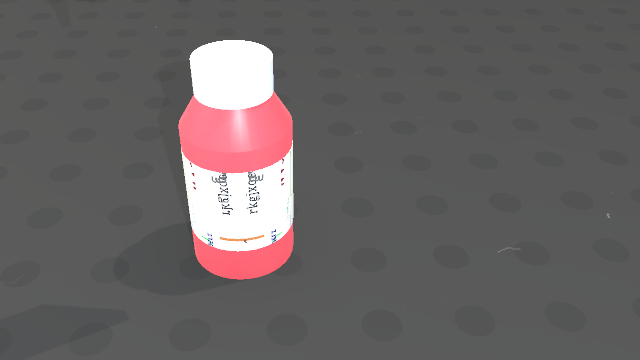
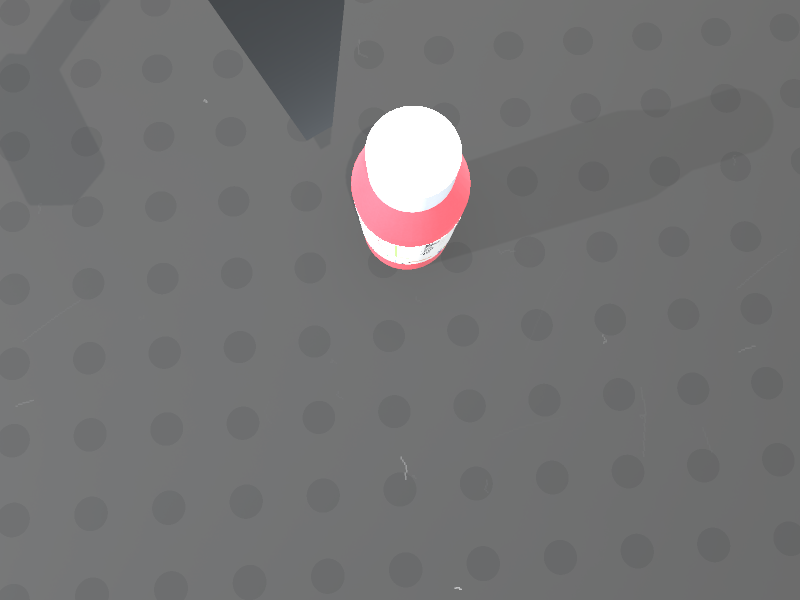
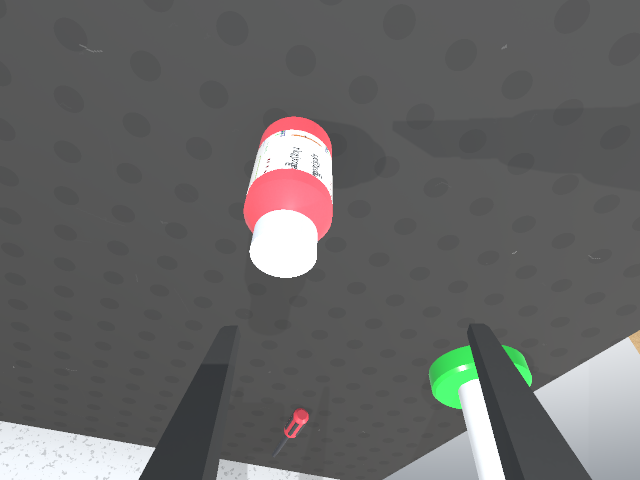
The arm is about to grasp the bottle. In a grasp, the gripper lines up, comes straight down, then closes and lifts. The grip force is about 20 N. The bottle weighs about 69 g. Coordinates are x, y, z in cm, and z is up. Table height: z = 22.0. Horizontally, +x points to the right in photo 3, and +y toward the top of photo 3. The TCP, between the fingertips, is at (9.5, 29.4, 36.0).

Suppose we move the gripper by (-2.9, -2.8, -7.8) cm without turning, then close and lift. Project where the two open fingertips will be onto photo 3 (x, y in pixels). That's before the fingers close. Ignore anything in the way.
(213, 223) and (346, 221)

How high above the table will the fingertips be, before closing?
6.2 cm

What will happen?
It's held firmly, and lifts cleanly.

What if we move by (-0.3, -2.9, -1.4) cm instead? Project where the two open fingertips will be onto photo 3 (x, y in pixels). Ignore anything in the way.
(249, 344) and (428, 343)
